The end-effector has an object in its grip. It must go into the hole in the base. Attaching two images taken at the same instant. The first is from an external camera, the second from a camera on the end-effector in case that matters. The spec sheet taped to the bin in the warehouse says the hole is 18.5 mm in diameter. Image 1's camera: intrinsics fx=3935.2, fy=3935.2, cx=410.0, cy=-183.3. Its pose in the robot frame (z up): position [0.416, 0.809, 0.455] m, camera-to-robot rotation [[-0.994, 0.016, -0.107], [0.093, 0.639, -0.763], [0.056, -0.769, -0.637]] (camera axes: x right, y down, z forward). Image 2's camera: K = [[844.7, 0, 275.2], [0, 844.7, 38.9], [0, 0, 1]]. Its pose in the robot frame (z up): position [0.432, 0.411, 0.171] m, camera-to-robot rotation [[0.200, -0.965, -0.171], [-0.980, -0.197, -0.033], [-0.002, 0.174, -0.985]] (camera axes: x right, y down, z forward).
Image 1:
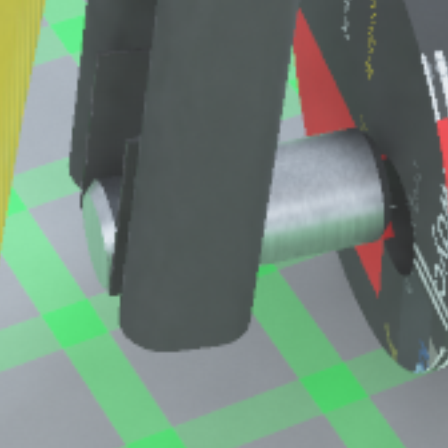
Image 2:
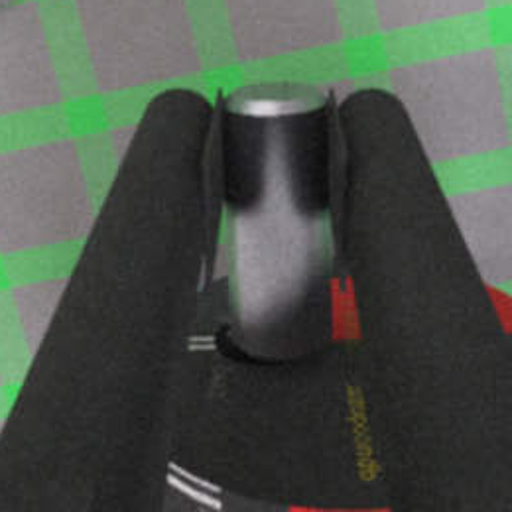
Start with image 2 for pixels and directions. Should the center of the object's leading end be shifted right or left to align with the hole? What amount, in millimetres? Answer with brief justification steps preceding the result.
Tip at (282, 339), hole at (265, 336)
Gap along the axis ≈ 2.1 mm
Pushed straight in, it lands at (282, 351)
Its miss has a component of 16.2 px right
Scale that way ≈ 5.77 px/mm
Offset = 16.2 / 5.77 = 2.8 mm
Answer: Left, 2.8 mm
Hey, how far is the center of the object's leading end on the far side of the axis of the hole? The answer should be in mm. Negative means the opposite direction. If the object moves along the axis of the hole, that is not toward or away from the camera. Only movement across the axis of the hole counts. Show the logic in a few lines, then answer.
Image 2: tip at (282, 339), hole at (265, 336)
Image 1: tip at (376, 181), hole at (393, 215)
Let g be the gap along the axis, d the offset away from image 2's camera, and s the offset to the right in image 2
s ≈ 2.8 mm
In image 2 it looks -0.7 mm out along the axis: 0.87 g + 0.49 d - 0.01 s = -0.7
In image 1 it looks -5.5 mm across the axis (down is positive): 0.7 d - 0.72 s = -5.5
Solving: g = 2.0 mm, d = -5.0 mm
Answer: -5.0
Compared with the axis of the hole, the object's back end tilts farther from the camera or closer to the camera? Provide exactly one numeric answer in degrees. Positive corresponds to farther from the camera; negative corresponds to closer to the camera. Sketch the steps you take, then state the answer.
If it were straight, the object would be seen about 60° from end-on
It's seen about 61° from end-on
Its back end leans 61 - 60 = 1° farther from the camera, so its tip points closer to the camera
Answer: 1
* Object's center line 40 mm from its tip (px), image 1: (117, 235)
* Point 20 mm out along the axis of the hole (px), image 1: (266, 242)
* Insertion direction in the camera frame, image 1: [0.94, -0.17, 0.29]
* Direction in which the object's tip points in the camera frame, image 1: [0.95, -0.17, 0.28]
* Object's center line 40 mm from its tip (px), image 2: (274, 111)
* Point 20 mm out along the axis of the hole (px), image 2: (260, 229)
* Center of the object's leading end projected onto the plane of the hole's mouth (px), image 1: (389, 179)
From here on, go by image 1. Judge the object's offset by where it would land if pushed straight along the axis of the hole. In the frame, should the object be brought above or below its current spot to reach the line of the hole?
Below
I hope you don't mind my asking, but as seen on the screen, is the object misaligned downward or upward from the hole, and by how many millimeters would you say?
Upward, 5.5 mm
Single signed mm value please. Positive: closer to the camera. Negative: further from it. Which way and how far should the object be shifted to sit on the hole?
-1.6
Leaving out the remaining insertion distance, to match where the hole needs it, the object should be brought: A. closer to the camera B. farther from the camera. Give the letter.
B
